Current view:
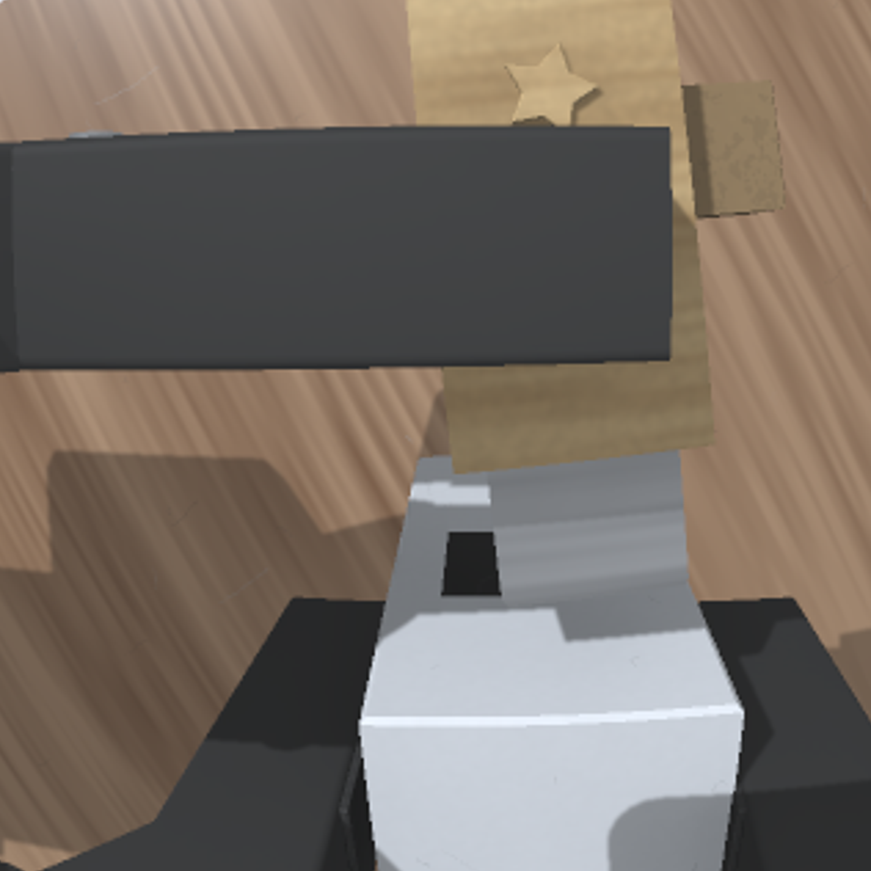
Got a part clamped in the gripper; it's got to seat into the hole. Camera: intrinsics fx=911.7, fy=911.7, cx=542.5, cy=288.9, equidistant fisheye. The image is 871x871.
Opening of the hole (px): [518, 561]
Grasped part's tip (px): [588, 567]
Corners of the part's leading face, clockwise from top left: [506, 551], [655, 533], [683, 585], [507, 606]
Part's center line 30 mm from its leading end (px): [542, 102]
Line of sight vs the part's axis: 70°
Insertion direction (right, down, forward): [0.00, 0.99, 0.16]
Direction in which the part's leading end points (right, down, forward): [0.10, 0.99, 0.04]
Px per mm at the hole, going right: 12.5
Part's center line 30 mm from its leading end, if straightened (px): [592, 94]
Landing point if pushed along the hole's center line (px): [586, 639]
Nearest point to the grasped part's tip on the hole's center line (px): [518, 497]

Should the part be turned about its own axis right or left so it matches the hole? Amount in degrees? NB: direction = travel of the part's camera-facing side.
0°

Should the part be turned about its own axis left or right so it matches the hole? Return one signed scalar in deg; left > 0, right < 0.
0

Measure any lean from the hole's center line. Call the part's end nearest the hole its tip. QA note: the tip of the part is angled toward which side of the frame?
Right

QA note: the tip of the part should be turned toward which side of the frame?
Left

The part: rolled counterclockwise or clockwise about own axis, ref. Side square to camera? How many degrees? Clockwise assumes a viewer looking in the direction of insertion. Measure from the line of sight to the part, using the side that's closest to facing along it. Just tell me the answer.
Counterclockwise, 3°

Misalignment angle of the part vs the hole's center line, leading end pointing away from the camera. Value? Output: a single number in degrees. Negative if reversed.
-7

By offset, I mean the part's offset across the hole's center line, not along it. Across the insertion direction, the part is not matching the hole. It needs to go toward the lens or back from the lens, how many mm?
Back from the lens, 12.3 mm.
